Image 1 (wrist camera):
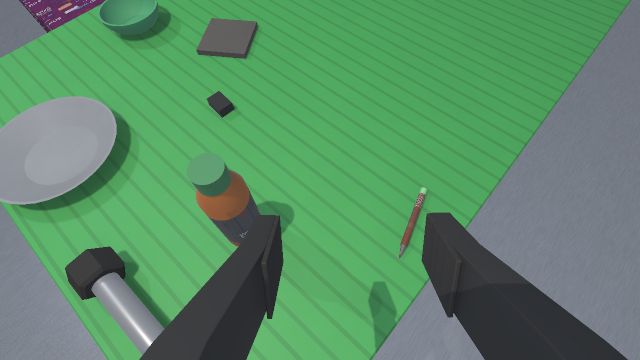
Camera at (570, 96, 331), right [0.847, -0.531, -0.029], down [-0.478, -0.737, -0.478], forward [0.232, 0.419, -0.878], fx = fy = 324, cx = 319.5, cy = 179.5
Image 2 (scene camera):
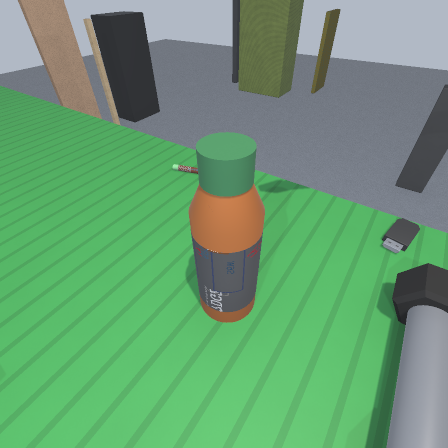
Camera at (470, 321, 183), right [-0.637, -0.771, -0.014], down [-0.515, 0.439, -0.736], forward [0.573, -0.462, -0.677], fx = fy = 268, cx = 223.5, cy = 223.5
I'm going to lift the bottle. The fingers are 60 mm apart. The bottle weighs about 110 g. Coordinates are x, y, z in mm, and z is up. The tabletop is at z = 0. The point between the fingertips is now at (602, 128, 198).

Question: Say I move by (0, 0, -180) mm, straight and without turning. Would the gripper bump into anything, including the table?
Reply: No

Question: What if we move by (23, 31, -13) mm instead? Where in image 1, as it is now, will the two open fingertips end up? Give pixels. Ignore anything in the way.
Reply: (294, 175) and (410, 173)

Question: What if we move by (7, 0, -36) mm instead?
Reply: (302, 253) and (417, 252)

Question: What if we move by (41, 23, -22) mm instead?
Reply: (333, 178) and (443, 176)

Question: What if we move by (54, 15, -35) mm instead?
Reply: (359, 188) and (463, 187)
